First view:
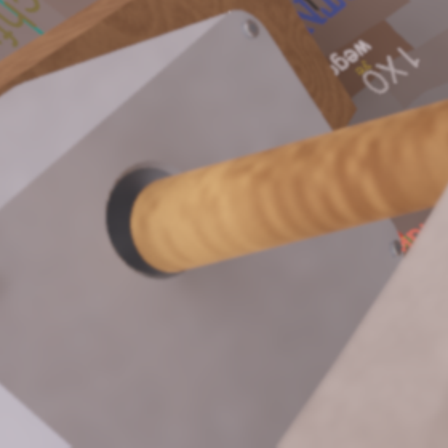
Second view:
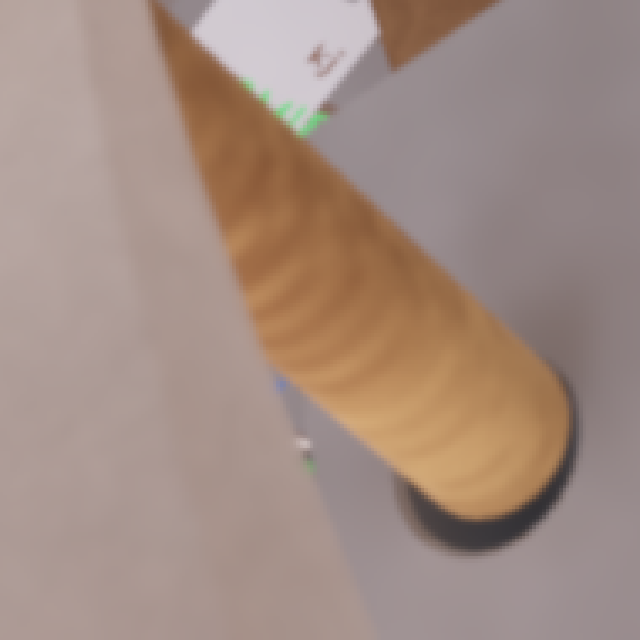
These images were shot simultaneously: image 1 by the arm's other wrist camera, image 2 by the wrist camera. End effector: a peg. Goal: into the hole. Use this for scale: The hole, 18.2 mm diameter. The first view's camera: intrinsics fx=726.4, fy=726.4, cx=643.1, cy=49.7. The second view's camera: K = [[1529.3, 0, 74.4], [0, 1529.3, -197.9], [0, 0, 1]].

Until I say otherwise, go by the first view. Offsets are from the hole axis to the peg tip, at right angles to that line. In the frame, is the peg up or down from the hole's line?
It's down from the line in the frame.

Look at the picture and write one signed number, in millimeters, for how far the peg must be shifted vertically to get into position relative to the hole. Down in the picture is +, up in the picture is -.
-2 mm

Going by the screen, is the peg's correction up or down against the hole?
The correction is up on the screen.

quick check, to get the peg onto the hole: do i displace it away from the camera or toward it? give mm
toward the camera, 1 mm

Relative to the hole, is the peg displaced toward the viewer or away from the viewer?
Away from the viewer

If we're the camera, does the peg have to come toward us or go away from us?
toward us

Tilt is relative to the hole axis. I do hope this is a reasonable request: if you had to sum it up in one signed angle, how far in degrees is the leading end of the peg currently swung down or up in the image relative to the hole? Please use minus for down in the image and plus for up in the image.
+2°
